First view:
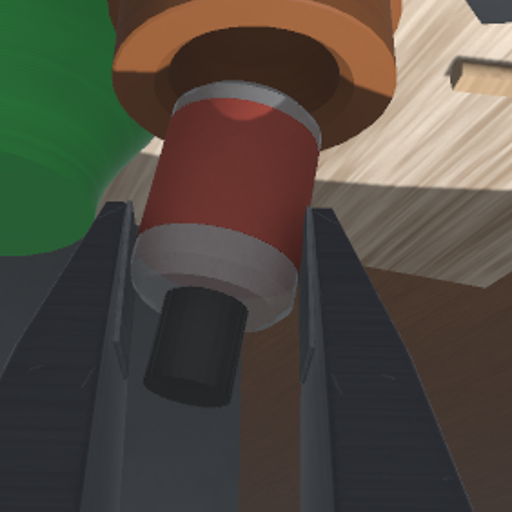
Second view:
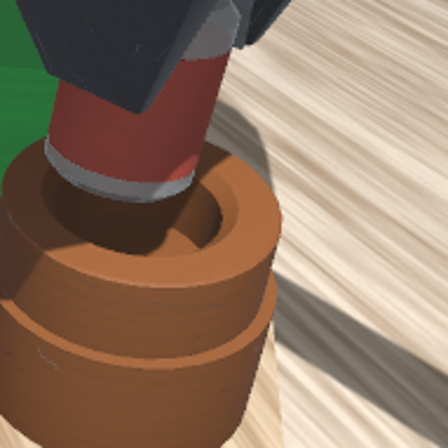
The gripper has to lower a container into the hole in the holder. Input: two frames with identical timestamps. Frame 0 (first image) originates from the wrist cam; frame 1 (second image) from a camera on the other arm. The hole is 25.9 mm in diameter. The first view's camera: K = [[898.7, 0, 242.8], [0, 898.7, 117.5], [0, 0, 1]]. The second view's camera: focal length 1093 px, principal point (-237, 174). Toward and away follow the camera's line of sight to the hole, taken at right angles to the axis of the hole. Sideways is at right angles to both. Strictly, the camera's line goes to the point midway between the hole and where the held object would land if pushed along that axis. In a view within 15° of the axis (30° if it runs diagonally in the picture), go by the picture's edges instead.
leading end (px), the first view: (248, 118)
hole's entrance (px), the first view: (253, 89)
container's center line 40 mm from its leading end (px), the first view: (191, 371)
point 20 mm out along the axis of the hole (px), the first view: (252, 208)
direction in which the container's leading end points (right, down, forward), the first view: [0.19, -0.82, 0.54]
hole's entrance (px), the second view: (137, 195)
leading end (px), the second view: (114, 171)
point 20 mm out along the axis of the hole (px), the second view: (156, 87)
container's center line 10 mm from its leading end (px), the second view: (129, 115)
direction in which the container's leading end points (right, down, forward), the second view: [-0.07, 0.87, 0.49]
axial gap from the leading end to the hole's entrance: 1.8 mm
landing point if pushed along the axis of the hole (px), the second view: (113, 180)
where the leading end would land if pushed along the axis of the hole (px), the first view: (249, 108)

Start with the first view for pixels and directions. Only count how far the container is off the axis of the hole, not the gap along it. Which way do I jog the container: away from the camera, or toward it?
toward

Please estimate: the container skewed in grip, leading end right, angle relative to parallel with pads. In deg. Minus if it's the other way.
+10

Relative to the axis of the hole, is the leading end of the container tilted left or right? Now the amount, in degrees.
right, 10°

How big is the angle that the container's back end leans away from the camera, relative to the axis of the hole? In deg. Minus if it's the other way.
0

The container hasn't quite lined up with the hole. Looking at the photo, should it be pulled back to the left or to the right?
It should be pulled back to the right.

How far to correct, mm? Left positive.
-0.7 mm

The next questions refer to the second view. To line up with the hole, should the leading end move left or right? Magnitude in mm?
right, 4.1 mm

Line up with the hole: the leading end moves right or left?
right

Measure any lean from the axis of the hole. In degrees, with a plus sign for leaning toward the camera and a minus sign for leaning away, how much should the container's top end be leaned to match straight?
+9°

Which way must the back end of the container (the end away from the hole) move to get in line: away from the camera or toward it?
Toward it
